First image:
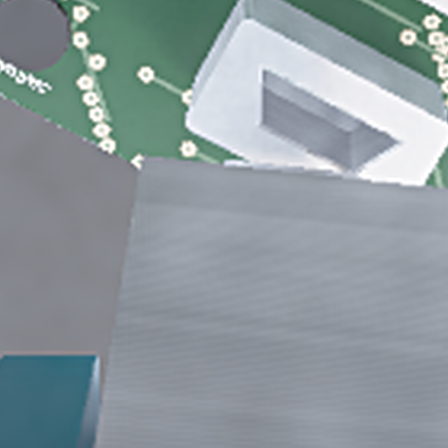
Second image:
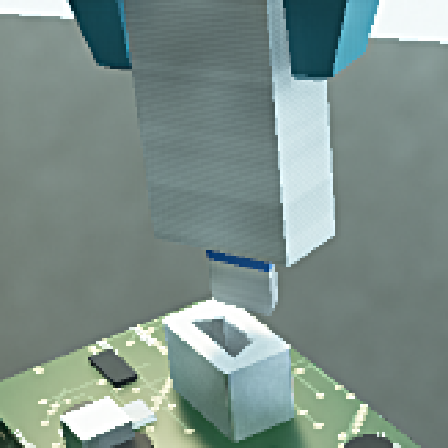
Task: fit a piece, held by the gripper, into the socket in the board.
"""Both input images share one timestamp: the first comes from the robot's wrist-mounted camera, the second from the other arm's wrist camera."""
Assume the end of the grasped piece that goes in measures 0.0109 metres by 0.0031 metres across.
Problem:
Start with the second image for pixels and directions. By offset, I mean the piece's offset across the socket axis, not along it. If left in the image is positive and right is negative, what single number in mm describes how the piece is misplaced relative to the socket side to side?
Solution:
-3.9 mm
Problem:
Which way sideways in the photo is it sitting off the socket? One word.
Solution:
right
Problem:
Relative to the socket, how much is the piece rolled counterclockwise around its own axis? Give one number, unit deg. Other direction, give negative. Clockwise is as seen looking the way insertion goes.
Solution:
22
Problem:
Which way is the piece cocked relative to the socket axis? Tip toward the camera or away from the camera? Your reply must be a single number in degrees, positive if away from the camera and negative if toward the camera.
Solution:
-3
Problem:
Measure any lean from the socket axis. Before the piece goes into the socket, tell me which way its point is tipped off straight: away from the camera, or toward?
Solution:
Toward
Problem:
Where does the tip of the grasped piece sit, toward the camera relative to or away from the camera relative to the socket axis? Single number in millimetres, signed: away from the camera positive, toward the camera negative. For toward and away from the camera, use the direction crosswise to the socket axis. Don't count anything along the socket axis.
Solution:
1.6
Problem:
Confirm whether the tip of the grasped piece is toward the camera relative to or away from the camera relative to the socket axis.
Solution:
away
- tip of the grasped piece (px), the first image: (290, 181)
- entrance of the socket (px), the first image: (319, 127)
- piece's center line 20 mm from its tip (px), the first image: (298, 299)
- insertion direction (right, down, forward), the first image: [0.03, -0.30, 0.95]
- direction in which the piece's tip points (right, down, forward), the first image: [0.00, -0.34, 0.94]
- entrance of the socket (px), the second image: (224, 333)
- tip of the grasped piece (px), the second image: (249, 305)
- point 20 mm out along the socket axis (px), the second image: (209, 202)
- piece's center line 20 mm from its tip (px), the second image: (236, 168)
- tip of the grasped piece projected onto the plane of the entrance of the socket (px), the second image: (251, 323)
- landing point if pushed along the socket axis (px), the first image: (291, 169)
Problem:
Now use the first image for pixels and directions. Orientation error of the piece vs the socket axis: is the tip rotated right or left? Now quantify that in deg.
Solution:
2° left
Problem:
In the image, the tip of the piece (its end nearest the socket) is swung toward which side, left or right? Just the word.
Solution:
left
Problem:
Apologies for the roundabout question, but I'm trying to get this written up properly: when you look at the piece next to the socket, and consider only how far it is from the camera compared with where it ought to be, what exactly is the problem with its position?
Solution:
It's too far from the camera
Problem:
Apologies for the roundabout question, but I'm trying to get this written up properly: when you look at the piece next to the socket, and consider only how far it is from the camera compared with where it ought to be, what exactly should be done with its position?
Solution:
Move it closer to the camera
